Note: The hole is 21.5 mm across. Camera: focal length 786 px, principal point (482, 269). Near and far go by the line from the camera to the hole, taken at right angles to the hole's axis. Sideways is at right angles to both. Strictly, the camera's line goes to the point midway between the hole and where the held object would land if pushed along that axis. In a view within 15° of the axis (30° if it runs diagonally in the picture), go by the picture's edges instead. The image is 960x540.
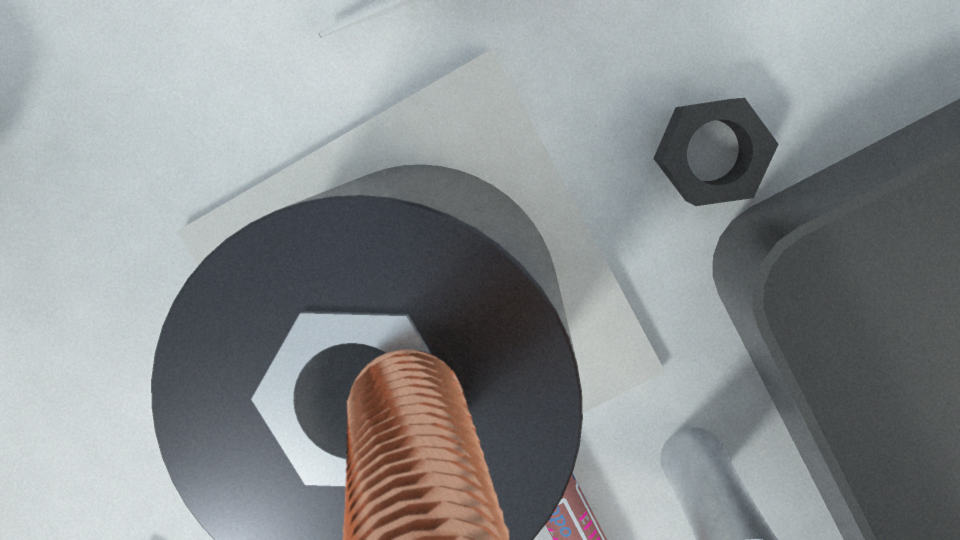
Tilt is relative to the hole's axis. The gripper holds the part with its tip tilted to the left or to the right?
The tip is tilted to the left.

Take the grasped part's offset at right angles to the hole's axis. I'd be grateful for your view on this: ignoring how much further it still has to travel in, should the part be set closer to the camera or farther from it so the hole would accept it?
farther

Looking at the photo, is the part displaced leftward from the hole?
No
